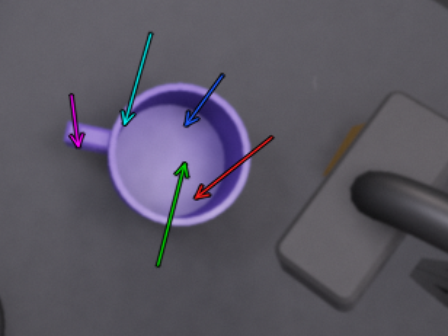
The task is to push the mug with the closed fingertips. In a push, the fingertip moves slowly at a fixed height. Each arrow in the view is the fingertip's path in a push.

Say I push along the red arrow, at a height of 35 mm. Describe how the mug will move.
It slides, and turns clockwise by about 30° (seen from above).
